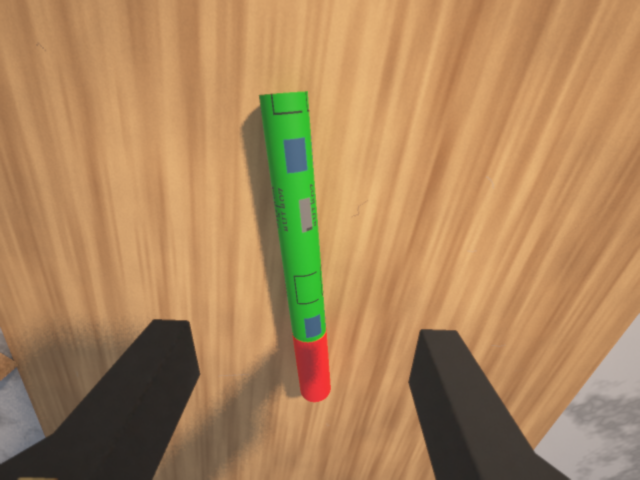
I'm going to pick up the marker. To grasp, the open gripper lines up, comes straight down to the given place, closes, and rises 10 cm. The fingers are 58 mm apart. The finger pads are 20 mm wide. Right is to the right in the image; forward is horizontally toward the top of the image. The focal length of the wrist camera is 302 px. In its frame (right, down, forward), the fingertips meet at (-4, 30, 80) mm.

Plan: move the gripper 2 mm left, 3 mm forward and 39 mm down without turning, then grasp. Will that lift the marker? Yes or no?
No
